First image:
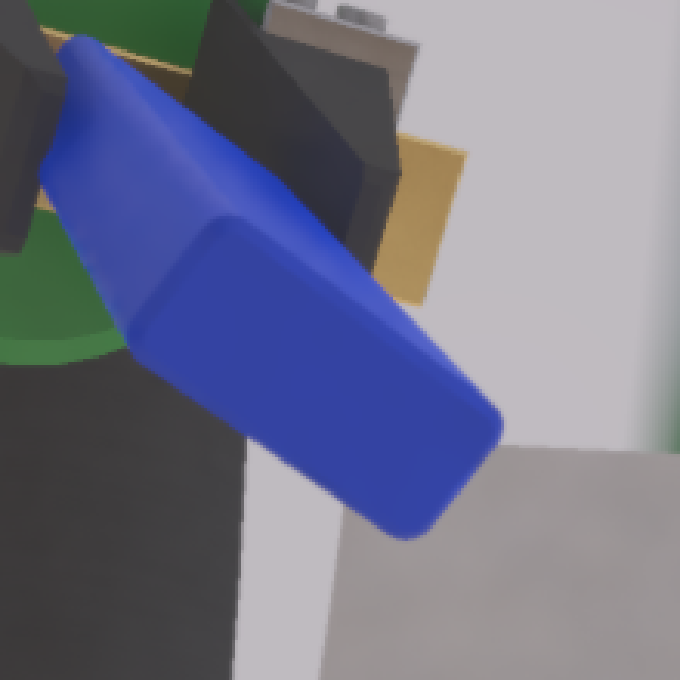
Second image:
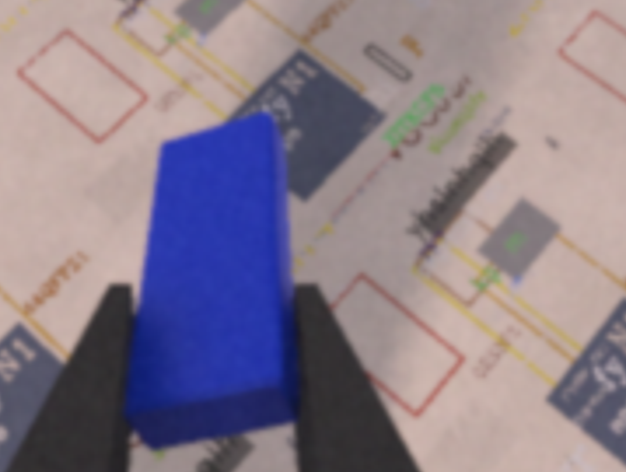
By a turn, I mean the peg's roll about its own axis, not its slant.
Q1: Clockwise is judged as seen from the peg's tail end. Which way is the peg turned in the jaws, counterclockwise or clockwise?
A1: Counterclockwise
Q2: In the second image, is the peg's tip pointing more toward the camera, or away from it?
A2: Away
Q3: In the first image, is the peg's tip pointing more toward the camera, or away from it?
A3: Toward
